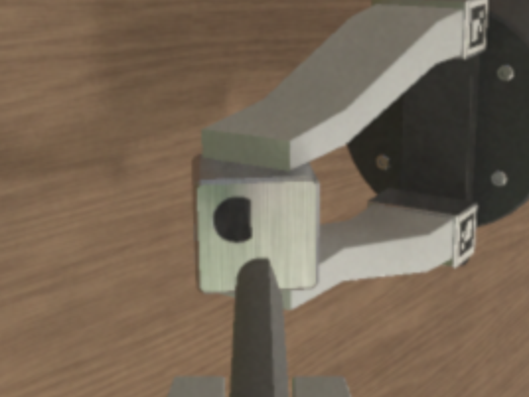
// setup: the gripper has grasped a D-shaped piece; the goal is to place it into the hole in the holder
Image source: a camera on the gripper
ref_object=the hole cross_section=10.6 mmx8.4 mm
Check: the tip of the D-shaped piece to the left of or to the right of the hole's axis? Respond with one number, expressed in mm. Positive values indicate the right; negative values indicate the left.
+2.5

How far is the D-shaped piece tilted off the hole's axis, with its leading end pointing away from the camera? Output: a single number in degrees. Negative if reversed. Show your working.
If it were straight, the D-shaped piece would be seen about 23° from end-on
It's seen about 21° from end-on
Its tail end leans 23 - 21 = 2° nearer to the camera, so its leading end points further from the camera
=> +2

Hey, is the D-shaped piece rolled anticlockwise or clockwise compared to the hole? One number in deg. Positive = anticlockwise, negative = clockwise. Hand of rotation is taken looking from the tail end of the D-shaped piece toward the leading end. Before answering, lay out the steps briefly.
Across its leading end, its midline runs from (242, 288) to (281, 276)
Matched to the hole, that would run from (241, 282) to (282, 281)
So it's rolled about 17° anticlockwise
=> +17

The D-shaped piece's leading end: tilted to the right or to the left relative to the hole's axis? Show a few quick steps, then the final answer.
Leading end at (261, 282)
30 mm back along its center line: (262, 345)
If it were straight, that would be at (276, 349)
The difference has a component of 12.7 px to the left
At about 5.94 px/mm, that's 12.7 / 5.94 = 2.1 mm
Its tail end leans asin(2.1 / 30) = 4° that way, so its leading end points to the right
=> Right

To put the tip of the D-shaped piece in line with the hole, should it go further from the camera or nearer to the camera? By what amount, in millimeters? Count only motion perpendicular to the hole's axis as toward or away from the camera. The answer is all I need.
5.0 mm nearer

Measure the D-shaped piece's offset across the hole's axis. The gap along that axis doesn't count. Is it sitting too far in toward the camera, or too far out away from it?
Too far out away from it

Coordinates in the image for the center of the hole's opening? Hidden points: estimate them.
(237, 220)

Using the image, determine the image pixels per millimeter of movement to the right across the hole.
4.6

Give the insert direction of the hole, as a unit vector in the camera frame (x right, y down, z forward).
[-0.07, -0.30, 0.95]

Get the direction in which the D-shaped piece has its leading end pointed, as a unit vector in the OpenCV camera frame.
[0.01, -0.28, 0.96]

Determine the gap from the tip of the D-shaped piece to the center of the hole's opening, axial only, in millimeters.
25.1

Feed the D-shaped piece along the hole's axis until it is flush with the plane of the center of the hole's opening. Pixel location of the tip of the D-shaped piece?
(252, 239)
